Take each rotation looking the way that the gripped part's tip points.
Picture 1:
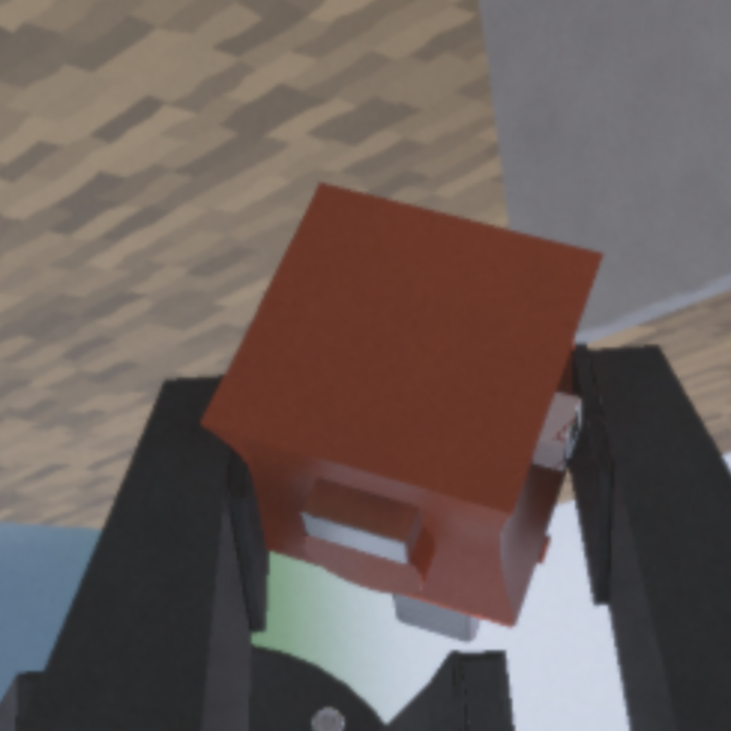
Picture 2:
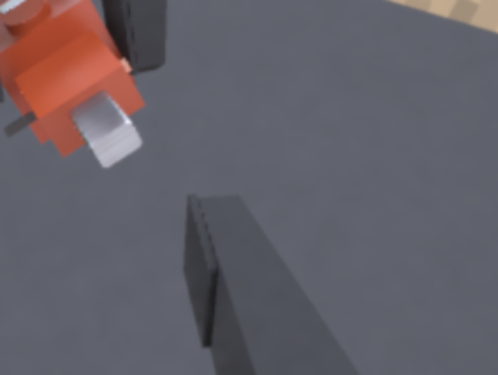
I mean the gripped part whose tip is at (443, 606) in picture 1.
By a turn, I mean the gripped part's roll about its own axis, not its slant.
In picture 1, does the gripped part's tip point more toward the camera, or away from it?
Away
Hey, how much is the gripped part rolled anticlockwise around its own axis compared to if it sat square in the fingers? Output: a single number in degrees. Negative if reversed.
-23.2
